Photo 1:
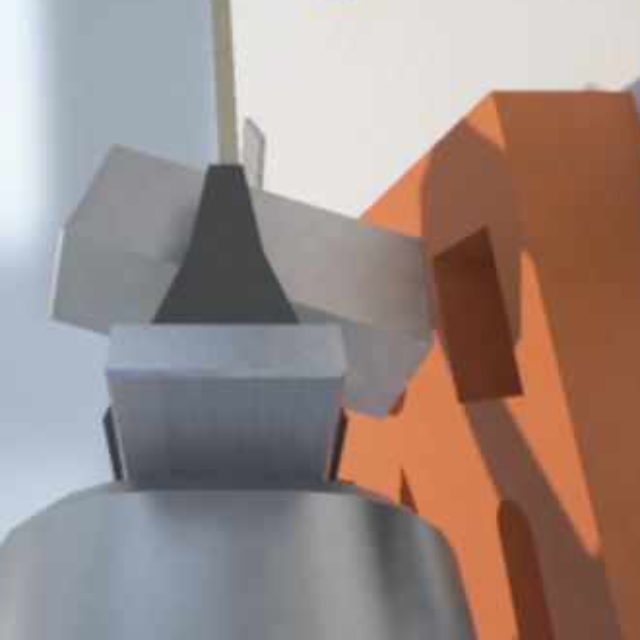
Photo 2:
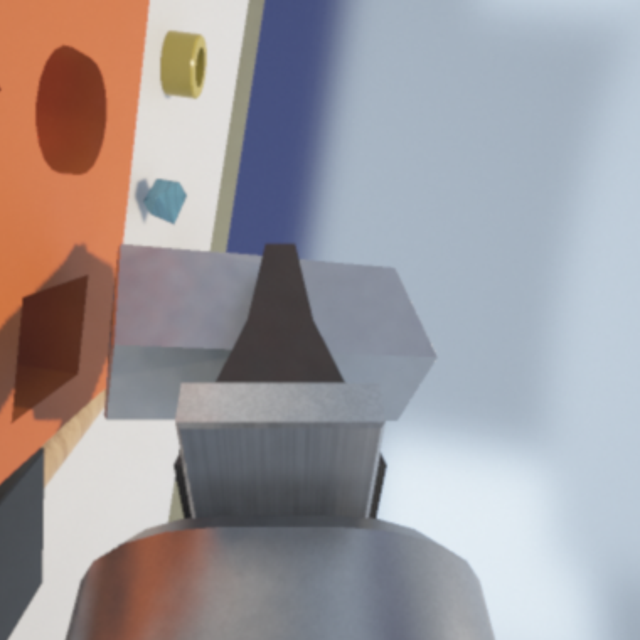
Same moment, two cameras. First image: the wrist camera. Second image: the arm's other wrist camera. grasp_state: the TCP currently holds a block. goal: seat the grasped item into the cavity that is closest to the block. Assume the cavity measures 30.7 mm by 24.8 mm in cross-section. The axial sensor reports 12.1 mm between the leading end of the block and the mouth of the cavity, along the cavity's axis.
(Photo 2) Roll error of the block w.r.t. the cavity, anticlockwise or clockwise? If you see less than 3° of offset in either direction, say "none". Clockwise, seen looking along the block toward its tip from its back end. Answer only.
anticlockwise
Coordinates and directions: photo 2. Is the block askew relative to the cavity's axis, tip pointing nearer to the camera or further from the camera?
nearer
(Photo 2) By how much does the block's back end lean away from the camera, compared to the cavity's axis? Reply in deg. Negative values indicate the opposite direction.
+19
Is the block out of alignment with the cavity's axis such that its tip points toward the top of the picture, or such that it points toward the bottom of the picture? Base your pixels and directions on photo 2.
down
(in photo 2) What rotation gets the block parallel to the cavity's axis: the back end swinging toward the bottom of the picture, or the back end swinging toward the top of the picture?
down
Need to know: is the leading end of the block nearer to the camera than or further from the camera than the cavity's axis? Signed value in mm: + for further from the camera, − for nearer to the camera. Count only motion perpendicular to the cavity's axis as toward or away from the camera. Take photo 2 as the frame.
-1.7
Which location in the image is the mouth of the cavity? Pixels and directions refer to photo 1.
(471, 318)
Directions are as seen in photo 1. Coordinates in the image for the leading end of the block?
(404, 326)
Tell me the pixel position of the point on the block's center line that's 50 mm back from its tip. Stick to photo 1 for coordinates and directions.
(165, 253)
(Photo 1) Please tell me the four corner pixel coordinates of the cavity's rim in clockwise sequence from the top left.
(430, 258), (487, 224), (524, 395), (457, 403)
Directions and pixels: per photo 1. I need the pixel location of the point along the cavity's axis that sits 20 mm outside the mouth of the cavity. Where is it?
(375, 323)
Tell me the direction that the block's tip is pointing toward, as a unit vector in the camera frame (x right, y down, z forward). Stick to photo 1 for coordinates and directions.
[0.96, 0.30, 0.01]
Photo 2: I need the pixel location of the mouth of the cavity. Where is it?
(54, 340)
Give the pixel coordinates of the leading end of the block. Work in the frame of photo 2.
(110, 328)
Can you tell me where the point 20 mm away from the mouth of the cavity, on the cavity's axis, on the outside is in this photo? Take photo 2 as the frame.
(145, 355)
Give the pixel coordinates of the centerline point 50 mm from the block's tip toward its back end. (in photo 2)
(330, 339)
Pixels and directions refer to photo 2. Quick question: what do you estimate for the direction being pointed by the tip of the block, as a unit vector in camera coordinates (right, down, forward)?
[-0.96, -0.08, -0.28]
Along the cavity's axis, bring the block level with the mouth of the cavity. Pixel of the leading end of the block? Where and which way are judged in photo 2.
(55, 320)
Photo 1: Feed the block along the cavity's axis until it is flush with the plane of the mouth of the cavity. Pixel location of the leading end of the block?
(461, 323)
